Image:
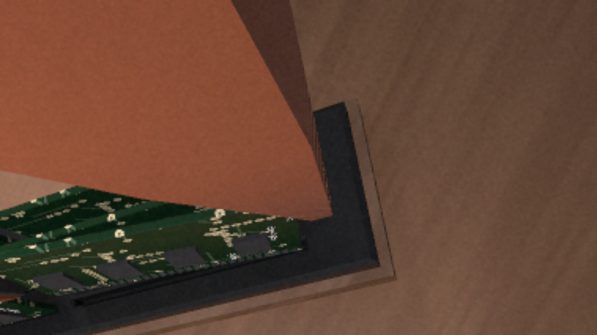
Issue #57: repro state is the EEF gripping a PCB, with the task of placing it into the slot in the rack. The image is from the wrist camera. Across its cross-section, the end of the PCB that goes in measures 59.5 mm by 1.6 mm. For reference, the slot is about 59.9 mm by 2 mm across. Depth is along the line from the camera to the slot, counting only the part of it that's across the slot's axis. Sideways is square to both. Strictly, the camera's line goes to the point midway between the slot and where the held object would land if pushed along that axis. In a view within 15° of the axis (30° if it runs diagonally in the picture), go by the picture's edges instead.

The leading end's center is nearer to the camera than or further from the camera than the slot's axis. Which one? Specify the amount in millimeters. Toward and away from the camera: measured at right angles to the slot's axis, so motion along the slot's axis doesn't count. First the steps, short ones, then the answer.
Leading end at (171, 271), slot at (181, 274)
Gap along the axis ≈ 6.6 mm
Pushed straight in, it lands at (181, 274)
Its miss has a component of 0.2 px nearer to the camera
Scale that way ≈ 3.87 px/mm
Offset = 0.2 / 3.87 = 0.1 mm
So: 0.1 mm nearer
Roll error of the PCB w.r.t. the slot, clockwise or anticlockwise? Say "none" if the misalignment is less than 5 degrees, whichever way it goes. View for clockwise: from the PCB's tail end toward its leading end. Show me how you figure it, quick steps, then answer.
Across its leading end, its midline runs from (56, 292) to (297, 247)
Matched to the slot, that would run from (57, 297) to (296, 242)
So it's rolled about 2° clockwise
So: none
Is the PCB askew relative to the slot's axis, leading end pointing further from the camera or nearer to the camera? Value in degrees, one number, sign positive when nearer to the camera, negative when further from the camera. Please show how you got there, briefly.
If it were straight, the PCB would be seen about 22° from end-on
It's seen about 16° from end-on
Its tail end leans 22 - 16 = 6° nearer to the camera, so its leading end points further from the camera
So: -6
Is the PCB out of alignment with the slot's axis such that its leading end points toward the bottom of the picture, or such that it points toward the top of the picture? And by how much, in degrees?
5 degrees down
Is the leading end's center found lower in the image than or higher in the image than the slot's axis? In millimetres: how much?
0.0 mm
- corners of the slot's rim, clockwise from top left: (74, 298), (301, 239), (303, 247), (75, 306)
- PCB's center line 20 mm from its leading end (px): (151, 254)
